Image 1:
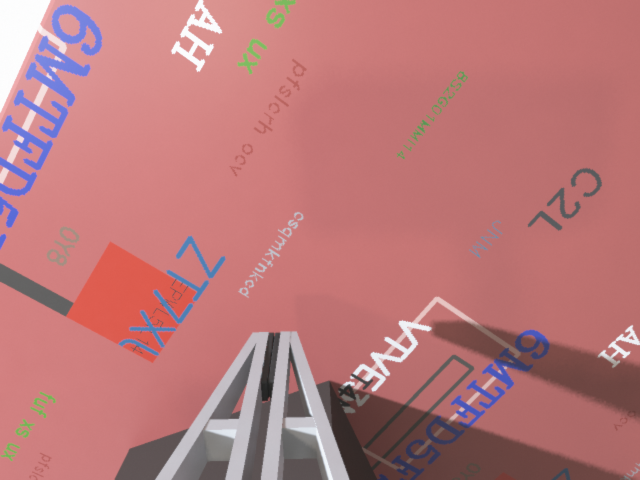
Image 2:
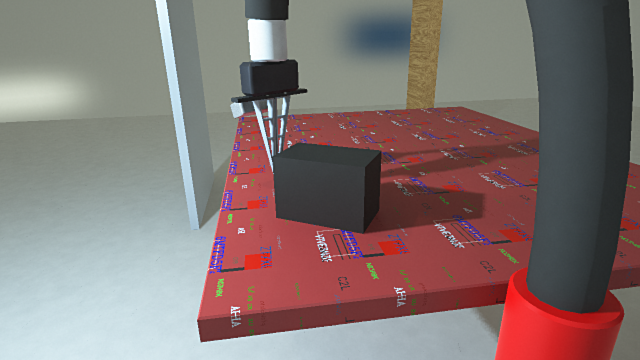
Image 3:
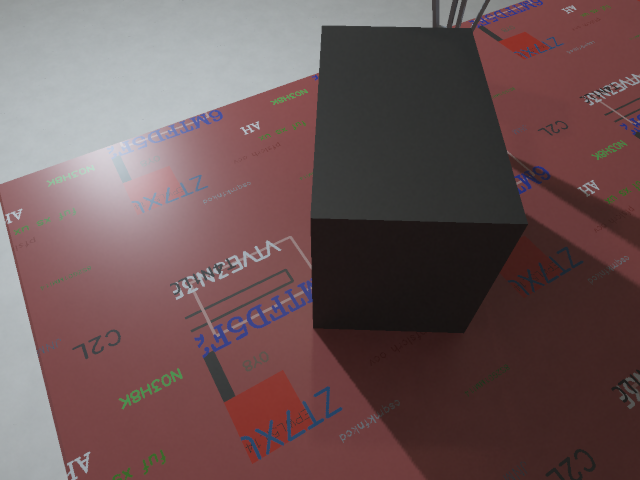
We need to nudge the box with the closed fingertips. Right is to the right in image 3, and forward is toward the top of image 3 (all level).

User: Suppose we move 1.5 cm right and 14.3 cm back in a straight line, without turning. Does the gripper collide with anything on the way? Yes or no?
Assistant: Yes
